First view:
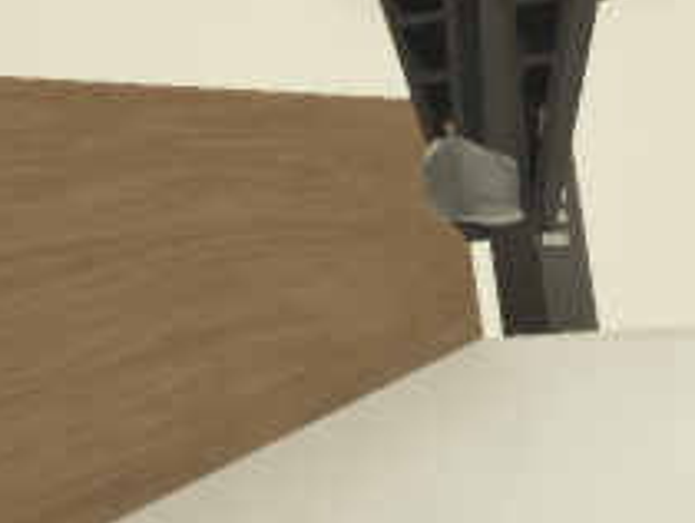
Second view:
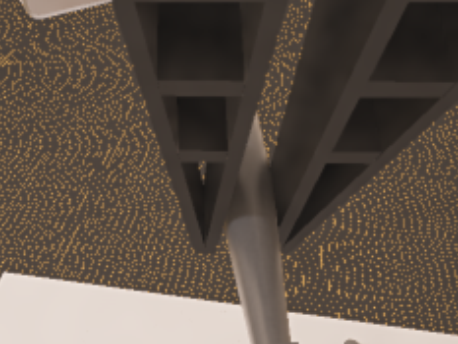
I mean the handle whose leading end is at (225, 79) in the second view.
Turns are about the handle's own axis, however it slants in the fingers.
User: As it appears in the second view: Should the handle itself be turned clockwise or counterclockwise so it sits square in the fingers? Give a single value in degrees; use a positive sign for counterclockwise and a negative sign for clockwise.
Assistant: -6
